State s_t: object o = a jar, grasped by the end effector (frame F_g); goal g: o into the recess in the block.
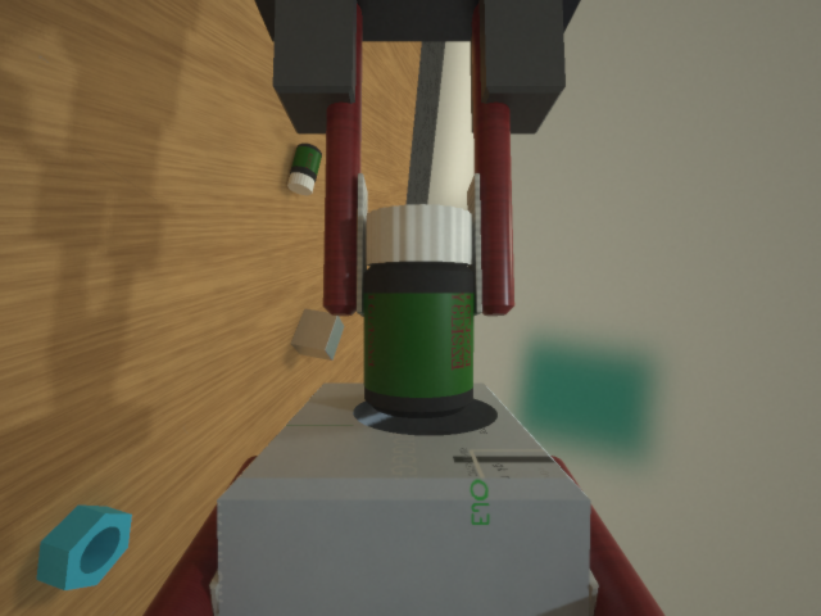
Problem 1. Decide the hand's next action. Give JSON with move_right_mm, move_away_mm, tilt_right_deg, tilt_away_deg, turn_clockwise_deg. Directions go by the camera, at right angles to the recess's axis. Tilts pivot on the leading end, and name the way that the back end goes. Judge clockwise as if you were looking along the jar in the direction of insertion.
{"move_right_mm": 1.6, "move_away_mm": -4.5, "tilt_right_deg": 0, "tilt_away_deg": 0, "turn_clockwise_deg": 0}
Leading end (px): (418, 403)
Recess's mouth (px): (424, 409)
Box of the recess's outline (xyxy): [353, 392, 497, 435]
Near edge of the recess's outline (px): (425, 435)
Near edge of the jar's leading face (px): (417, 418)
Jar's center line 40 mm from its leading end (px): (418, 243)
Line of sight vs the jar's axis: 74°
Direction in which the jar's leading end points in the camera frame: [0.00, 1.00, 0.04]
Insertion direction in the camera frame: [0.00, 1.00, 0.04]
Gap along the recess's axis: 0 mm
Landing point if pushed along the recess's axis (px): (418, 404)
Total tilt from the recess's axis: 0°
